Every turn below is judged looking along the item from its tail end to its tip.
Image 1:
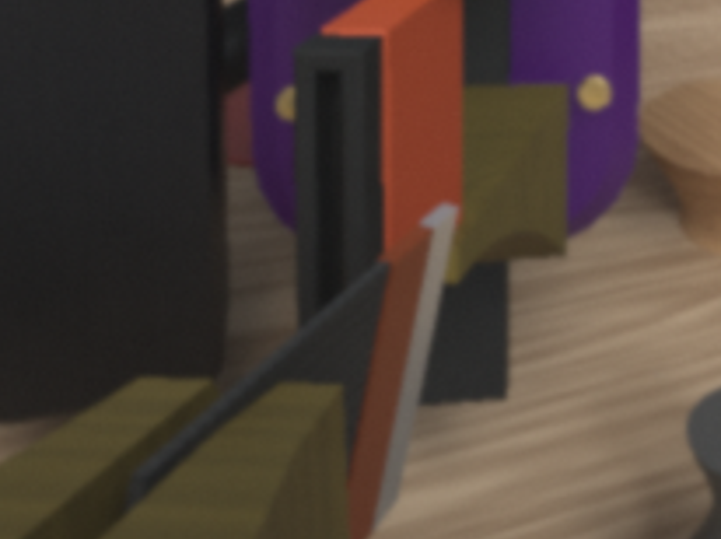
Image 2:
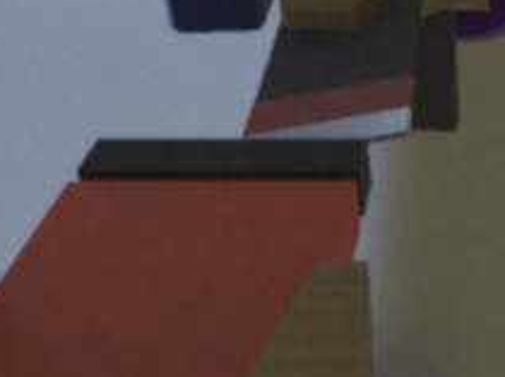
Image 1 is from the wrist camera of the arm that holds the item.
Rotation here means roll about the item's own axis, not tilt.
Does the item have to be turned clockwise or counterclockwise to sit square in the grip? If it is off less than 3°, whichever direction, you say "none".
counterclockwise
